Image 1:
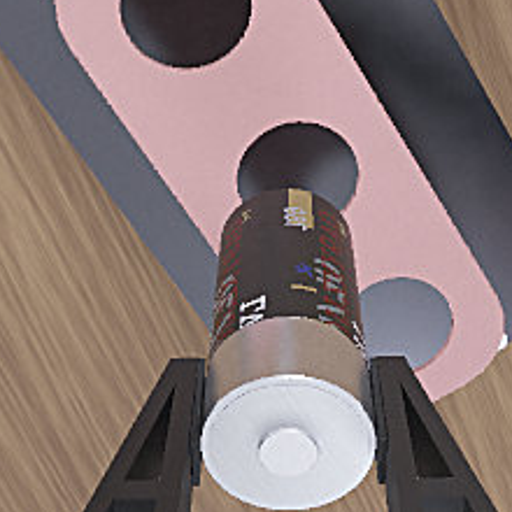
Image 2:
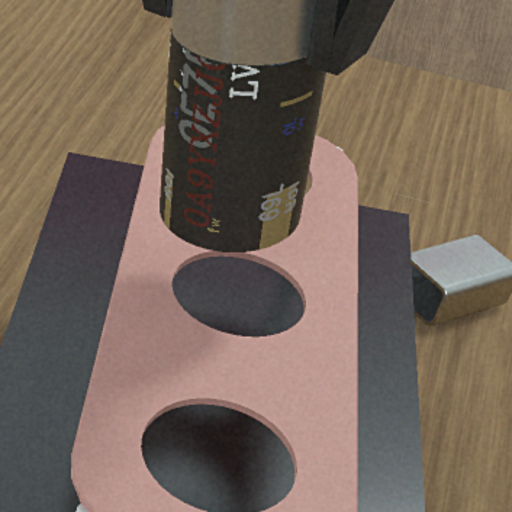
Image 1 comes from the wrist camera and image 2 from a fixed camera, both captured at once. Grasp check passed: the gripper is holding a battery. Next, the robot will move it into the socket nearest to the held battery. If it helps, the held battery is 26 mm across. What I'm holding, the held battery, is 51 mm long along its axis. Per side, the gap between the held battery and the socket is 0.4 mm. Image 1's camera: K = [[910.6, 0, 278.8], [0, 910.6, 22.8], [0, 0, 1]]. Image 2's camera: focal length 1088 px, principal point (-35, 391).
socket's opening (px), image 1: (298, 178)
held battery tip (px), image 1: (286, 244)
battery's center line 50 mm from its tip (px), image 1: (288, 447)
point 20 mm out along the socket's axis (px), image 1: (309, 224)
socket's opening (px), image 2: (238, 291)
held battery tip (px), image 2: (229, 211)
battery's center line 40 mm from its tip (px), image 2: (253, 9)
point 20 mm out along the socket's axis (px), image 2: (262, 210)
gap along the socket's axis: 19.5 mm
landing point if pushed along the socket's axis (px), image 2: (207, 290)
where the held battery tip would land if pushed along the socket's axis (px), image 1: (277, 198)
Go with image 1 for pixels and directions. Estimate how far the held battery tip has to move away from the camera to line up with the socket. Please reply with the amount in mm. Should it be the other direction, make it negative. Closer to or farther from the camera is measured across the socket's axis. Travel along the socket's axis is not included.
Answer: -3.5
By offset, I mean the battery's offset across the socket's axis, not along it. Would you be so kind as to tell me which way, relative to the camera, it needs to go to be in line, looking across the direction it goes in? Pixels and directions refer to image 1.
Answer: Toward the camera
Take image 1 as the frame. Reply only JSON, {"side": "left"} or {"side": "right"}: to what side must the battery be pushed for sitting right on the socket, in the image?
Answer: {"side": "right"}
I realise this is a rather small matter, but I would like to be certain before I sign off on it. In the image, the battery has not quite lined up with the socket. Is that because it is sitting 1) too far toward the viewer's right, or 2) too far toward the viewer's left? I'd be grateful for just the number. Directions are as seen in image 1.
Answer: 2
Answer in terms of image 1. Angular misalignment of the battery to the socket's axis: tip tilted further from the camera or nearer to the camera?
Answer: nearer
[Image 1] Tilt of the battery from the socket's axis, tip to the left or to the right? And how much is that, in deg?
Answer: right, 6°
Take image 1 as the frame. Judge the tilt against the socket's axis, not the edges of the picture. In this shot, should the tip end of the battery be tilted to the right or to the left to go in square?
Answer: It should be tilted to the left.
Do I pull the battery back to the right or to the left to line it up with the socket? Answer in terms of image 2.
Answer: right
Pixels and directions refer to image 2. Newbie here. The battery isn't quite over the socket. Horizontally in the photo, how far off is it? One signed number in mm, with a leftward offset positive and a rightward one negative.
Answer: +6.0 mm
